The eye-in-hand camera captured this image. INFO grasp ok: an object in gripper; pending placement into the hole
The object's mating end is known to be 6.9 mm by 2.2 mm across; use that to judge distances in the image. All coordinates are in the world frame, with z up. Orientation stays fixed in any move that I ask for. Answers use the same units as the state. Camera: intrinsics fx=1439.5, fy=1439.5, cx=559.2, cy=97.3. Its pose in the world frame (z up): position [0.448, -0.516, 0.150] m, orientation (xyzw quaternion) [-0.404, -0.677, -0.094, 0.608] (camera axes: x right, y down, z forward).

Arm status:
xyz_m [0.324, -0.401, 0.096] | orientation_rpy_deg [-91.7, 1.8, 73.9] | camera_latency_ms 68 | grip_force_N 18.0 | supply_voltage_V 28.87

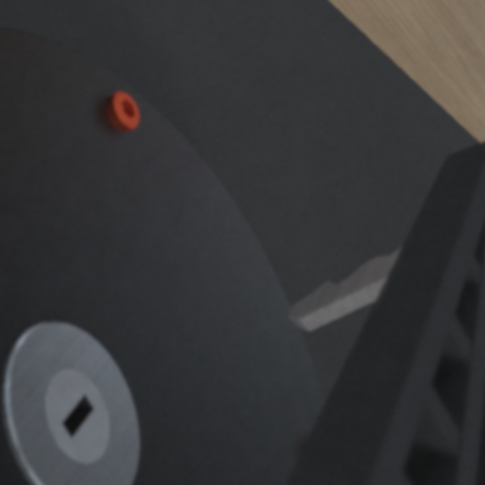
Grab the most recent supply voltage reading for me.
28.87 V
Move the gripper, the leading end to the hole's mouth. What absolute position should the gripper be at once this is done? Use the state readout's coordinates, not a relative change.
[0.327, -0.401, 0.062]
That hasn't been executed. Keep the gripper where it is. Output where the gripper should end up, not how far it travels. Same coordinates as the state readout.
[0.324, -0.401, 0.096]
